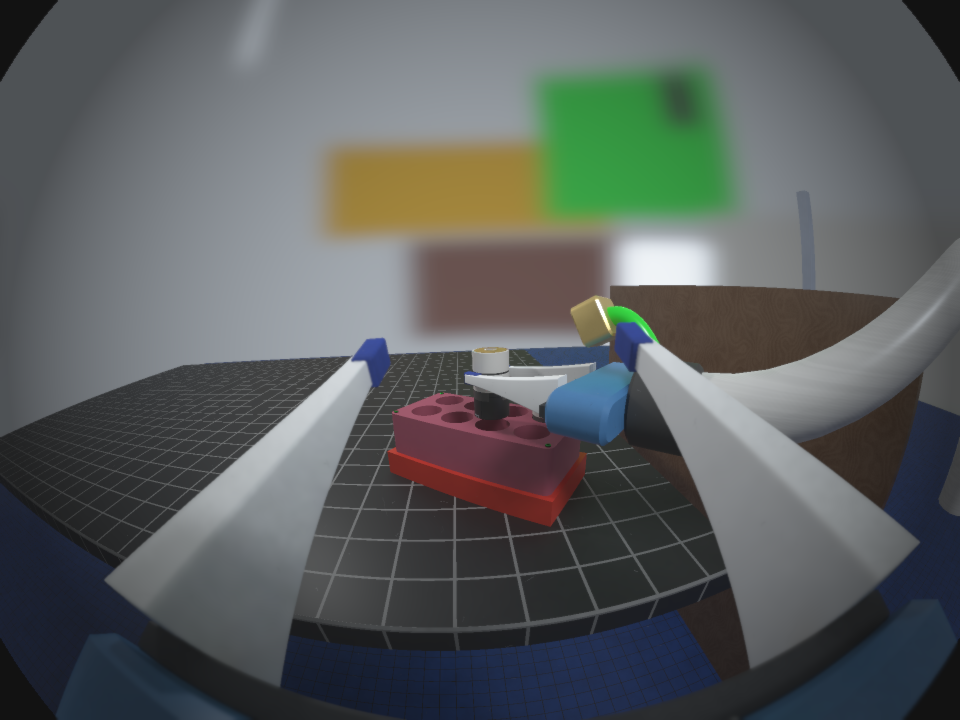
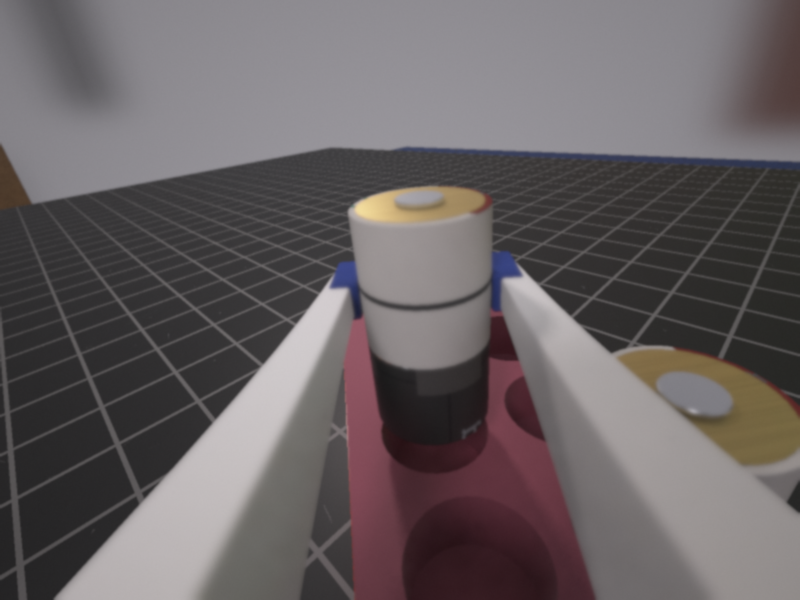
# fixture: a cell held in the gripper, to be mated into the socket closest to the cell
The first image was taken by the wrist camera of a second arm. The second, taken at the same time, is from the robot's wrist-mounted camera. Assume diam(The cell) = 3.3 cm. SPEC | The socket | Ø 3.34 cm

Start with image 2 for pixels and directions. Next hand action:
It's lined up and straight, so slide it straight in.
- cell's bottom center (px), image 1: [492, 414]
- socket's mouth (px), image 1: [492, 424]
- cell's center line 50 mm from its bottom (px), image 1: [490, 361]
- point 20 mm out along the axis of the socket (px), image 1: [491, 404]
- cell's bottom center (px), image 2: [432, 402]
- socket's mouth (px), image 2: [434, 427]
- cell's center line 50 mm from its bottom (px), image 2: [422, 246]
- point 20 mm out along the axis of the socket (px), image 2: [431, 377]
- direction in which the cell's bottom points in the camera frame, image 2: [0.09, 0.89, 0.46]
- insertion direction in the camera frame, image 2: [0.08, 0.89, 0.46]
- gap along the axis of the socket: 10.3 mm
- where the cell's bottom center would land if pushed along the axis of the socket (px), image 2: [434, 427]
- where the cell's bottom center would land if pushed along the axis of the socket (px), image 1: [492, 424]

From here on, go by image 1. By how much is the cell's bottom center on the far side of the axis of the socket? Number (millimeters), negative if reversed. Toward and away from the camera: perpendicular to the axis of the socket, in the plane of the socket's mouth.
0.0

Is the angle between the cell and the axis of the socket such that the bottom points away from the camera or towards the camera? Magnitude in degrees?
0°
